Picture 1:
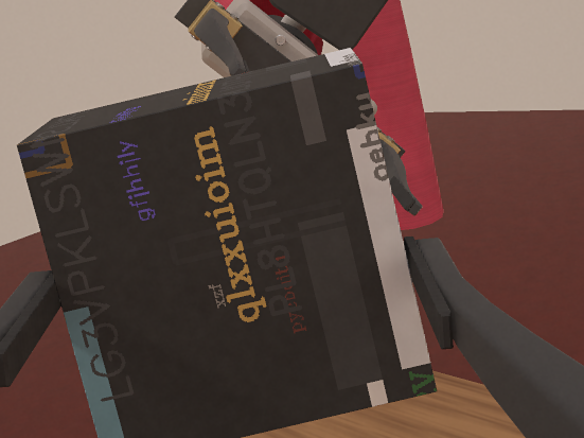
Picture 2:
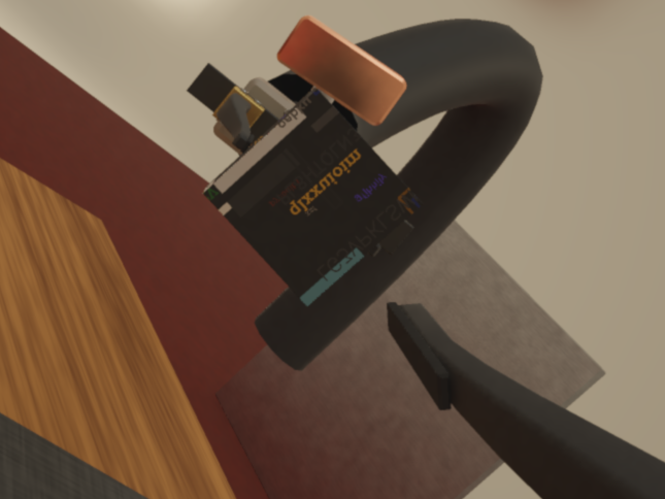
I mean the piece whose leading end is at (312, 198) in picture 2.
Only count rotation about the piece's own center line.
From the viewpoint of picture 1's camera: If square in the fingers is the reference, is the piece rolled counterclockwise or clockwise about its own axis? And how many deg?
9 degrees counterclockwise
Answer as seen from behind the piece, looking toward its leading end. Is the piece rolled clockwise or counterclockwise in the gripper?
counterclockwise
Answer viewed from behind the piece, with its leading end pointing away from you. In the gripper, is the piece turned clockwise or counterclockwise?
counterclockwise
